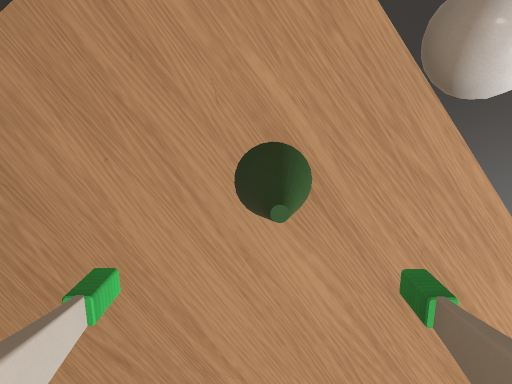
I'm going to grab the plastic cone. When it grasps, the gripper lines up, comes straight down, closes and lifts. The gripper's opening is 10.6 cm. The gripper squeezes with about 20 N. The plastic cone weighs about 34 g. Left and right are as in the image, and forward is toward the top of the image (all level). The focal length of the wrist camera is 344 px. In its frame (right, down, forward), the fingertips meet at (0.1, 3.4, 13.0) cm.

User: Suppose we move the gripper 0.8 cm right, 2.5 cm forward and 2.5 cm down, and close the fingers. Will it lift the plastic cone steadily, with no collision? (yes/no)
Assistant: yes

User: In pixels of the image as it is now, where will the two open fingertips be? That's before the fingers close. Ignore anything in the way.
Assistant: (156, 199) and (401, 200)
